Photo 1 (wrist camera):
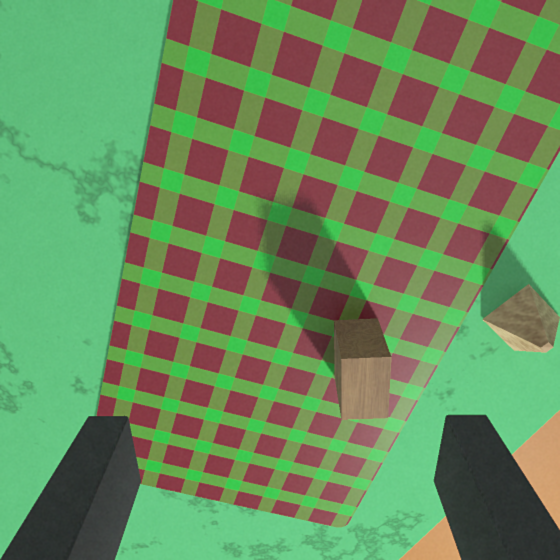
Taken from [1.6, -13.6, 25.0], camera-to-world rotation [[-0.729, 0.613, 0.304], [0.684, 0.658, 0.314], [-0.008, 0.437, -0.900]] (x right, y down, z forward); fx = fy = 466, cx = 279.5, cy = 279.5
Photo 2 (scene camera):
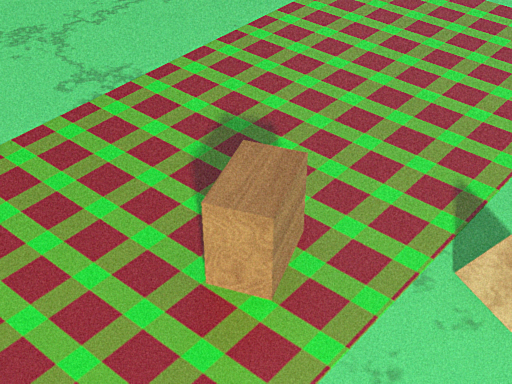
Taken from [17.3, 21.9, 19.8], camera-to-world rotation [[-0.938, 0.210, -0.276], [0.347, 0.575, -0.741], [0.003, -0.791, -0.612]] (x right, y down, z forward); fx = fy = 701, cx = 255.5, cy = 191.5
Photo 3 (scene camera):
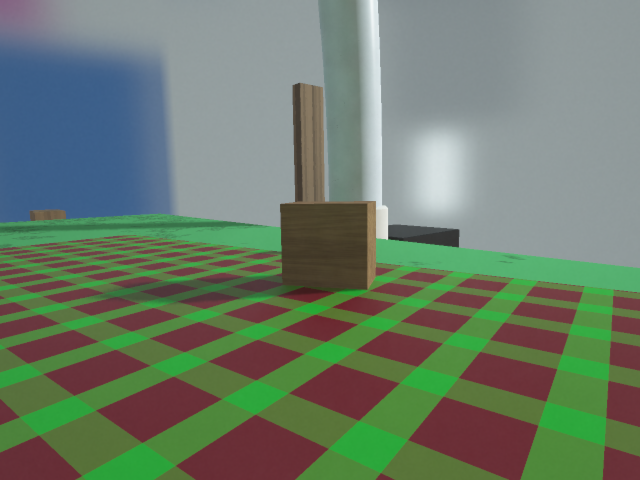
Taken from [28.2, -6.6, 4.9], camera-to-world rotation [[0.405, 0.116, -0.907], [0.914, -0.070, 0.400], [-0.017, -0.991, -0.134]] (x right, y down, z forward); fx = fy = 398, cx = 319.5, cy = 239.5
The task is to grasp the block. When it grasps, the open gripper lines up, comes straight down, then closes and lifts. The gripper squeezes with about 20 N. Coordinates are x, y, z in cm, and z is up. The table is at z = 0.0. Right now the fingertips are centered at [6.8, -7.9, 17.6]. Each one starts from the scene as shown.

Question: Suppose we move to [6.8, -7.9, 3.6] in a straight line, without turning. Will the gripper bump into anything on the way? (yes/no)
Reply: no

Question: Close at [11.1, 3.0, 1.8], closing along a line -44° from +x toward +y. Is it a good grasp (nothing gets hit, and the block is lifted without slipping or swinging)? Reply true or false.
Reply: true

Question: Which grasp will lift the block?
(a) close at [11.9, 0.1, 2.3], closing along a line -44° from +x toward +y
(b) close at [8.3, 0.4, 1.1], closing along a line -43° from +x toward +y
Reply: (b)

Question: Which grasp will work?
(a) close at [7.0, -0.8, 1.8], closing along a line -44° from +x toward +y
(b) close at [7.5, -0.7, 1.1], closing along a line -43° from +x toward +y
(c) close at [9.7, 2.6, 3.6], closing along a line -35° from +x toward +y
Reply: (c)

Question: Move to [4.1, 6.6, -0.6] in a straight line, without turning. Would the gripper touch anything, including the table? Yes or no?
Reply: Yes
